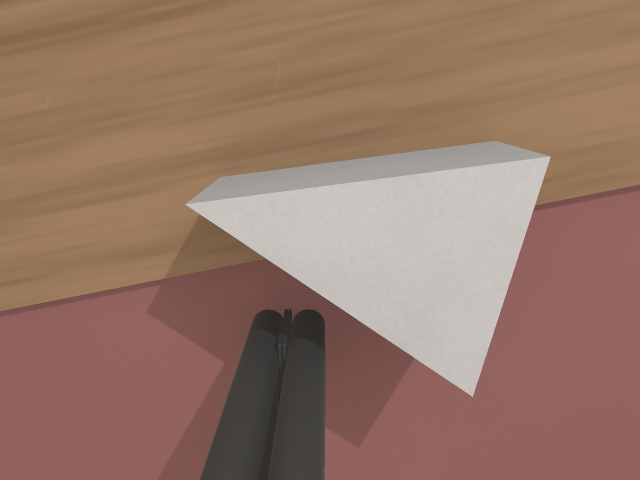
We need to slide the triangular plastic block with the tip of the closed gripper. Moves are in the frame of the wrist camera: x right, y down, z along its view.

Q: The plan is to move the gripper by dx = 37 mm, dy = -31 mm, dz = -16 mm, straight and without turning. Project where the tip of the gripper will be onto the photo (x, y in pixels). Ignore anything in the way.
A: [455, 222]

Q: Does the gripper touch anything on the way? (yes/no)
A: yes
